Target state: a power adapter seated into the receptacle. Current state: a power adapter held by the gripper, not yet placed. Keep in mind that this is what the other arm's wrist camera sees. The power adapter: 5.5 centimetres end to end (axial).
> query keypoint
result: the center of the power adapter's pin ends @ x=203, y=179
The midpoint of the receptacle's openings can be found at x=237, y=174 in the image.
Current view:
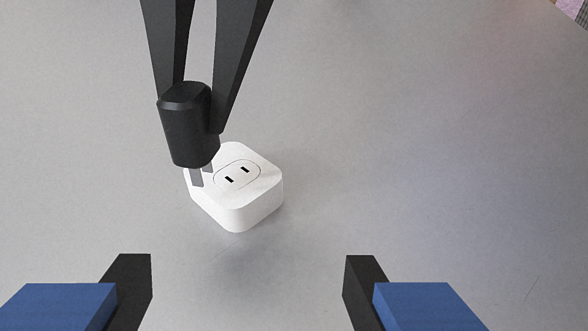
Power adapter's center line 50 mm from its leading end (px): x=185, y=100
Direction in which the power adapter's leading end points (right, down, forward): [0.01, 0.78, 0.62]

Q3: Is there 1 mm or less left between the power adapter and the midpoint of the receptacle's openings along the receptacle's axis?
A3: No
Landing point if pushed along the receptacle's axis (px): x=208, y=196
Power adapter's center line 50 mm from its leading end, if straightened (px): x=183, y=102

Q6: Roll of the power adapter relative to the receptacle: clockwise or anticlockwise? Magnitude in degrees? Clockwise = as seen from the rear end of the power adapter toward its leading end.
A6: Anticlockwise, 31°

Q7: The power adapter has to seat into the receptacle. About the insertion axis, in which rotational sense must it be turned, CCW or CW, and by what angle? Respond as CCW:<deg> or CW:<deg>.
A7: CW:31

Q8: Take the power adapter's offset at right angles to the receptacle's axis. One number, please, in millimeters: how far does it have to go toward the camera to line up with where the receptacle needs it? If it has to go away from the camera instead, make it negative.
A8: -14.3 mm
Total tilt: 3°
